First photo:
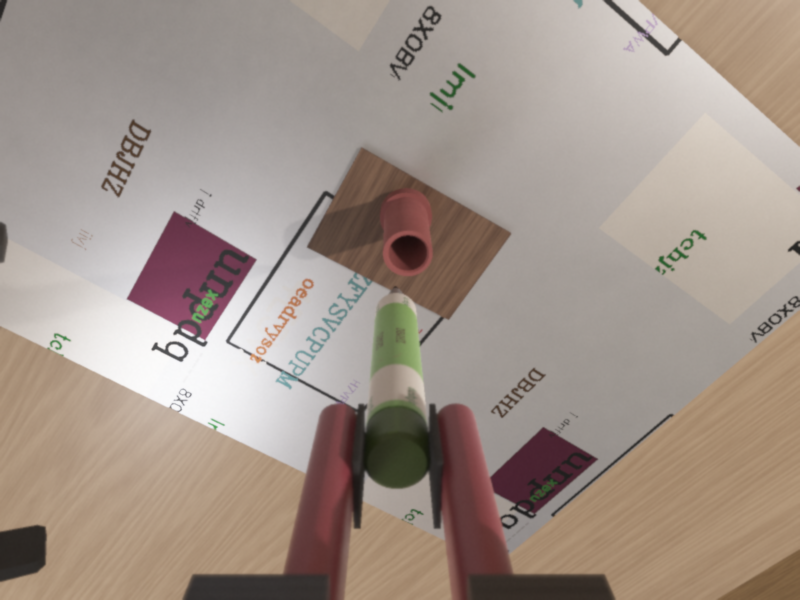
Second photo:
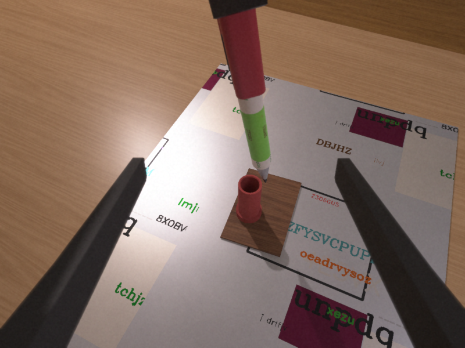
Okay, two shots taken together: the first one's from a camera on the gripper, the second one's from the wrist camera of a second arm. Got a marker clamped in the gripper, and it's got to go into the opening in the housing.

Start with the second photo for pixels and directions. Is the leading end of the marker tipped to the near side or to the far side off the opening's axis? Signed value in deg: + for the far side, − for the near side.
3

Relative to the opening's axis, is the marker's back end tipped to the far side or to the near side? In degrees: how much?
Near side, 3°

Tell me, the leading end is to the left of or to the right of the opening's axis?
Right

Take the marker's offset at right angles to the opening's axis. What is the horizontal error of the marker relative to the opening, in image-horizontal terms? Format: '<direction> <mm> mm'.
right 12.3 mm

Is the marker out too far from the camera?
No

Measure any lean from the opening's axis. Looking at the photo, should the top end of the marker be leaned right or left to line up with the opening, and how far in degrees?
Right, 9°

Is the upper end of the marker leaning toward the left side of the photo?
Yes
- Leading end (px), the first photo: (395, 287)
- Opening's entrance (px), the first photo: (407, 253)
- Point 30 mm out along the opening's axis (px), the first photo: (409, 288)
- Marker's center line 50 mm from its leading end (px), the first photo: (395, 336)
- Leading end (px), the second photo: (265, 181)
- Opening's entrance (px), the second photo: (250, 184)
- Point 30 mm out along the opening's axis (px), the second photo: (251, 161)
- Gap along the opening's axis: 7.4 mm
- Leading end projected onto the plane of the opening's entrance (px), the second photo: (264, 187)
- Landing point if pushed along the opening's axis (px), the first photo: (395, 279)
